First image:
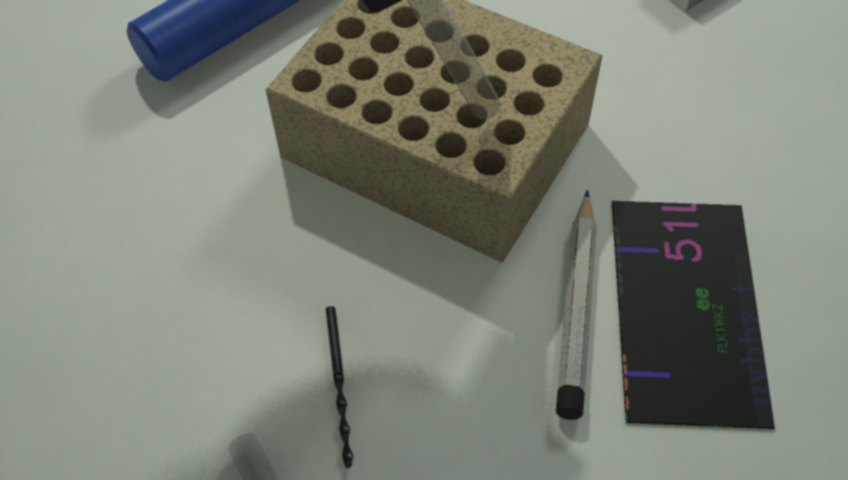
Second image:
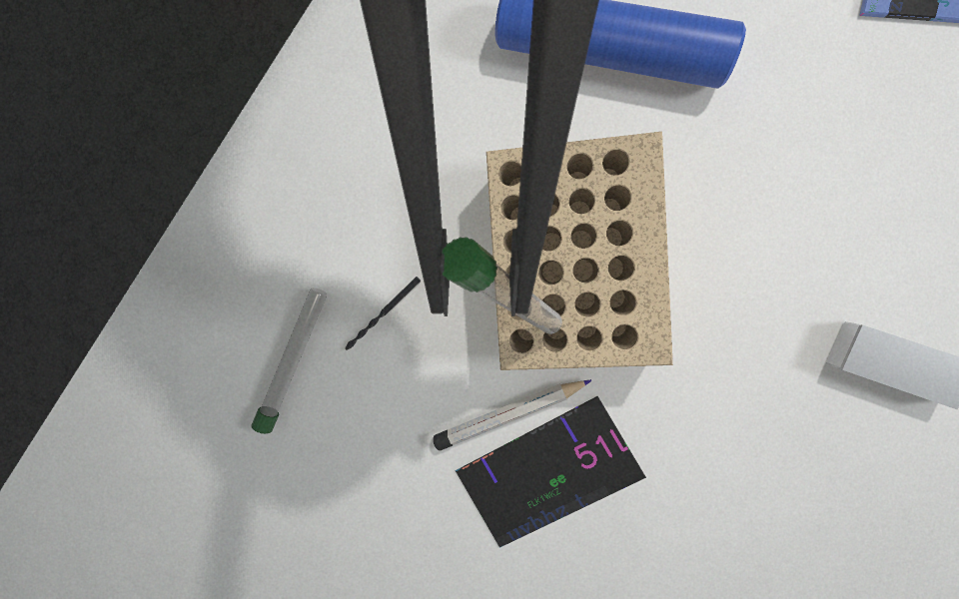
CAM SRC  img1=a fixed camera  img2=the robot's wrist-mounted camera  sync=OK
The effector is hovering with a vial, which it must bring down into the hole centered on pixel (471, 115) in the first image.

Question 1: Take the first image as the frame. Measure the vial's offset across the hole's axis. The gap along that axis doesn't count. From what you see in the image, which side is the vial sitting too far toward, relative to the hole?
The right
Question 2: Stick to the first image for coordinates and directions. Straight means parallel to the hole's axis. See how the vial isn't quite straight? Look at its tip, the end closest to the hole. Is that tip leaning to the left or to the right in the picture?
Right
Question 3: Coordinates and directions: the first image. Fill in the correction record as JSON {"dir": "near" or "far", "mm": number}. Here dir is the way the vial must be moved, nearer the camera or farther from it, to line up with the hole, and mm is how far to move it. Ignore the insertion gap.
{"dir": "far", "mm": 4}
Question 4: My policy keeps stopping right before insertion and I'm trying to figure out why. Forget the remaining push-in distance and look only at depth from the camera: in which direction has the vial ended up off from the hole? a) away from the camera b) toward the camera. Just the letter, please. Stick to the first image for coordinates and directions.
b
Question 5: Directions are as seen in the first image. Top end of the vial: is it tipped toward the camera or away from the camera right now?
toward
